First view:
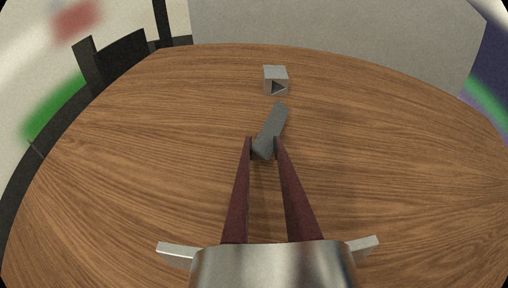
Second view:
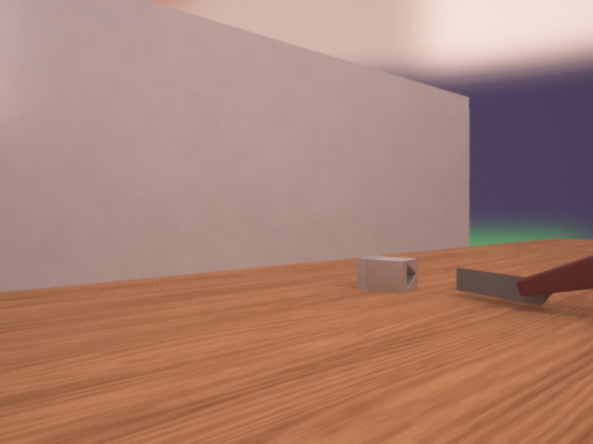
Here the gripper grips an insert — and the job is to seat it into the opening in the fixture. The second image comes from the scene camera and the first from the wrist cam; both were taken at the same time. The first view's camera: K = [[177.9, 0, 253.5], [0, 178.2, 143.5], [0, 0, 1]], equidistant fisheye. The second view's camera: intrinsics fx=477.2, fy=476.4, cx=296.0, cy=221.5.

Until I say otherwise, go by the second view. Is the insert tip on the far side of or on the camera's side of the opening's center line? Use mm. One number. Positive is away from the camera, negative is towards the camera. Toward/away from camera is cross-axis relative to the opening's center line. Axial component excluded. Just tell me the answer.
+0.9

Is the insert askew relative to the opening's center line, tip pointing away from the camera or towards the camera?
away

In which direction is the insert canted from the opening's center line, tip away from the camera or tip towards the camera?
away

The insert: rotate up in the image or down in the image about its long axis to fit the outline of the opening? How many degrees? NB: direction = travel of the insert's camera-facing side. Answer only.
down, 1°
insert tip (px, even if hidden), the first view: (281, 106)
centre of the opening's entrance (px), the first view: (276, 87)
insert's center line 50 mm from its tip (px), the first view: (267, 135)
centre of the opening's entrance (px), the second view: (410, 275)
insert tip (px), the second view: (459, 278)
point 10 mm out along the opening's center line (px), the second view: (420, 276)
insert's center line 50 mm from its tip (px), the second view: (512, 286)
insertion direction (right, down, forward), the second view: [-0.79, 0.00, 0.62]
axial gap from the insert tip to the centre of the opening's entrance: 44.1 mm
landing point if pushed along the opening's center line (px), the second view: (410, 274)
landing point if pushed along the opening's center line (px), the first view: (277, 87)
